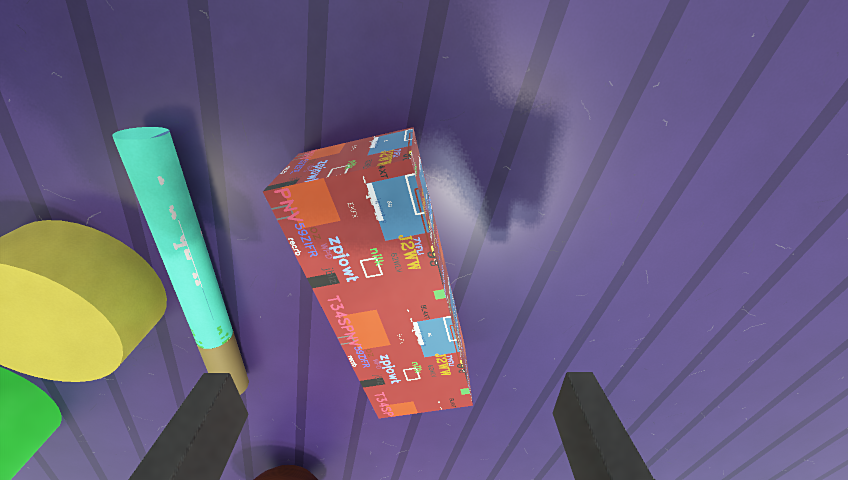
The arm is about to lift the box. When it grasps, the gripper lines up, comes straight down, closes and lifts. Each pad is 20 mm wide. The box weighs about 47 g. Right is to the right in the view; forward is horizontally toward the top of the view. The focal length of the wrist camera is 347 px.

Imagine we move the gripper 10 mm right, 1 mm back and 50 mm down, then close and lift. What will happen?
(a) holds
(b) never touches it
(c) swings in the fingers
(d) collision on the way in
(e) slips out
a

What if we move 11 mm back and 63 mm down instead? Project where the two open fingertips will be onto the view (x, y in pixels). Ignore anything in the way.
(306, 285) and (507, 285)

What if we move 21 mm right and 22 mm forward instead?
(296, 343) and (655, 342)

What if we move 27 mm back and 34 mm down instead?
(294, 359) and (517, 358)

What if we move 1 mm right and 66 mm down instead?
(306, 262) and (511, 262)

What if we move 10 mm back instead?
(249, 415) and (551, 414)

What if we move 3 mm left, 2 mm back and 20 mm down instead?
(259, 345) and (530, 344)

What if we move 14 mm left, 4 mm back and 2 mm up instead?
(192, 411) and (511, 410)

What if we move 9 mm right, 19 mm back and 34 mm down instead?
(313, 346) and (543, 346)
